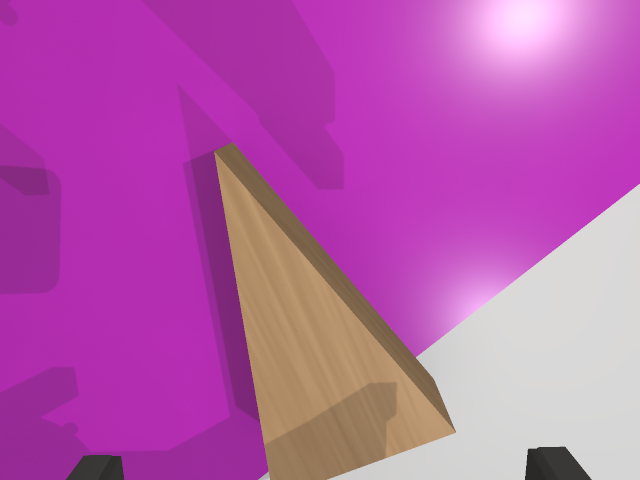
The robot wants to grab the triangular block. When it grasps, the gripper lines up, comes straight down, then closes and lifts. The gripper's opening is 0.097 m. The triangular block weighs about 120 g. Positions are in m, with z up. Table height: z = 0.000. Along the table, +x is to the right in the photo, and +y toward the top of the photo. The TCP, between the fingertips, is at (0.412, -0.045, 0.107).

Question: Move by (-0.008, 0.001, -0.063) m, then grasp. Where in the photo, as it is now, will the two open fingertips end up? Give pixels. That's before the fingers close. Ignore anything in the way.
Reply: (163, 353) and (434, 348)

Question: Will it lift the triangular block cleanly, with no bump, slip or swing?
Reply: No

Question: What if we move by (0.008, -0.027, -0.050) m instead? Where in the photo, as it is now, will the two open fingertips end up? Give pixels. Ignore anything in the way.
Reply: (205, 444) and (484, 439)

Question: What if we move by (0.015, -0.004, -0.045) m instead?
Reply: (221, 392) and (517, 387)

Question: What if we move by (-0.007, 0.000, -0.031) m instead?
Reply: (138, 406) and (462, 400)

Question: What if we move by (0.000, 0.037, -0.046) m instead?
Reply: (164, 273) and (478, 267)
